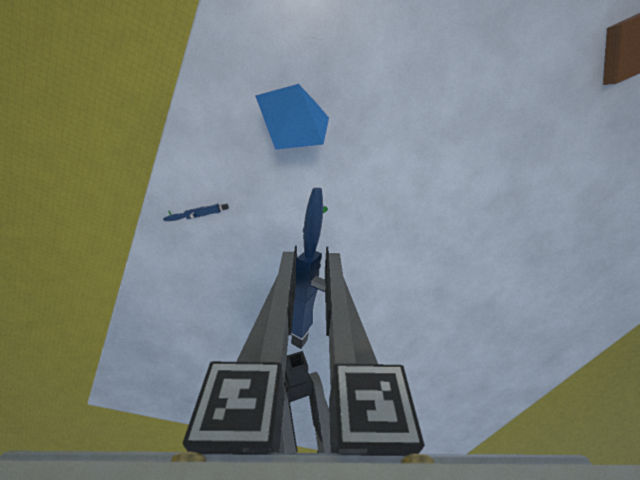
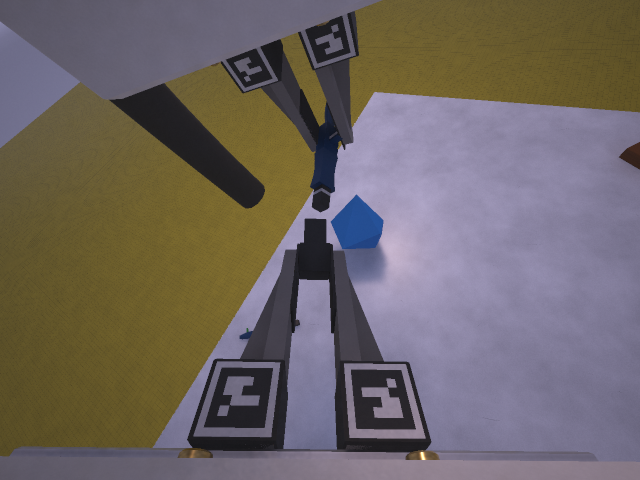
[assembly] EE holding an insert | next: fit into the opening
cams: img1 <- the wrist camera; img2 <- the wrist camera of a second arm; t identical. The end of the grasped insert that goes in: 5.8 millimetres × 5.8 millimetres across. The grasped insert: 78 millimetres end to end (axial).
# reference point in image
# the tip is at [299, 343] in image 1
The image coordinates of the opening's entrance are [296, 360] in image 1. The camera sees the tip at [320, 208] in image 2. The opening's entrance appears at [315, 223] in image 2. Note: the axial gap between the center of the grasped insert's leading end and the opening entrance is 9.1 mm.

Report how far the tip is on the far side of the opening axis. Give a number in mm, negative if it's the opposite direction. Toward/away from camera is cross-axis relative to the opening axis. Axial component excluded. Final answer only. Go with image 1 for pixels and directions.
2.9
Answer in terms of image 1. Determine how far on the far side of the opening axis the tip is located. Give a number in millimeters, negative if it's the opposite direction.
2.9
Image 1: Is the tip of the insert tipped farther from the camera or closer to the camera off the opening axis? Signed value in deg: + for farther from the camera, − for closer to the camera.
-1
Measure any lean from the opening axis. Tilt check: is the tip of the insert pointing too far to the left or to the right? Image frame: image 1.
left
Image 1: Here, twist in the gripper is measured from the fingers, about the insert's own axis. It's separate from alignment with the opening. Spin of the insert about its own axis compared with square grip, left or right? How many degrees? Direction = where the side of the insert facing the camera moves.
left, 29 deg
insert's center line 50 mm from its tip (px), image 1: [309, 257]
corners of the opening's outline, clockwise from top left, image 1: [288, 356], [300, 353], [304, 364], [292, 368]
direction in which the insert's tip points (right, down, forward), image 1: [-0.12, 0.86, 0.49]
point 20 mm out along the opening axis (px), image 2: [316, 185]
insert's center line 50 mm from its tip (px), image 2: [329, 129]
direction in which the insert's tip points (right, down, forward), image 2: [-0.10, 0.91, -0.41]
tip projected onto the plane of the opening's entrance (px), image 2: [319, 226]
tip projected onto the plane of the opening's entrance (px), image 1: [299, 355]
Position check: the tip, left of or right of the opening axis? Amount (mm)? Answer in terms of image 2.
right, 2.0 mm
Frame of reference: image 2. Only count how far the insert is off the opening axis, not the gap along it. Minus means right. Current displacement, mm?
-2.0 mm
